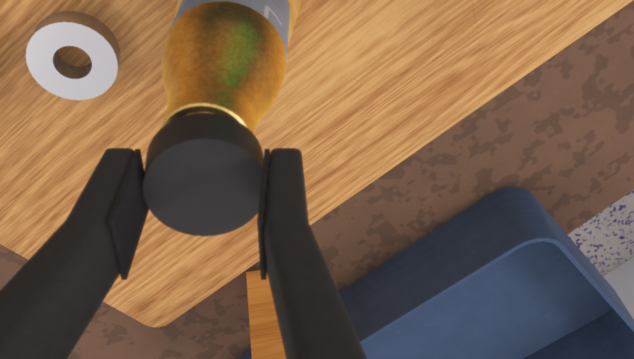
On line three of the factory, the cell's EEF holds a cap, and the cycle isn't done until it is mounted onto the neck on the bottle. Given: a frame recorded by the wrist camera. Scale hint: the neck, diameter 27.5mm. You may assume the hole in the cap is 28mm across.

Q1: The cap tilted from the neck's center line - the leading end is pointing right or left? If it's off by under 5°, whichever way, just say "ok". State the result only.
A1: left
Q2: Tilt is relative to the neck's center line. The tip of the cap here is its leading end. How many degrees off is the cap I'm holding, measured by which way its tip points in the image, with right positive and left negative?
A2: -7°
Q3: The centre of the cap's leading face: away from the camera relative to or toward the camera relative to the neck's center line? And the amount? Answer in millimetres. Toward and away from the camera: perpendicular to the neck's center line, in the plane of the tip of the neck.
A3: toward, 1 mm
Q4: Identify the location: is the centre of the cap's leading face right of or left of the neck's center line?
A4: right
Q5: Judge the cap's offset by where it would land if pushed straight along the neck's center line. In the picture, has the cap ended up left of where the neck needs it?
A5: No
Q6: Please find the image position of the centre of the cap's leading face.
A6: x=205, y=162
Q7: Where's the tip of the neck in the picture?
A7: x=205, y=145
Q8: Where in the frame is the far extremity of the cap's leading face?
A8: x=195, y=206
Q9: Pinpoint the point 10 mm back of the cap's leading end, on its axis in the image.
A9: x=205, y=183
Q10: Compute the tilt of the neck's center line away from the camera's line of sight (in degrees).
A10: 35°
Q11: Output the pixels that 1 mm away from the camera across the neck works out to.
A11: 2.8
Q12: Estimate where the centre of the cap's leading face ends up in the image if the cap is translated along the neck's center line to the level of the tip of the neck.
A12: x=209, y=144
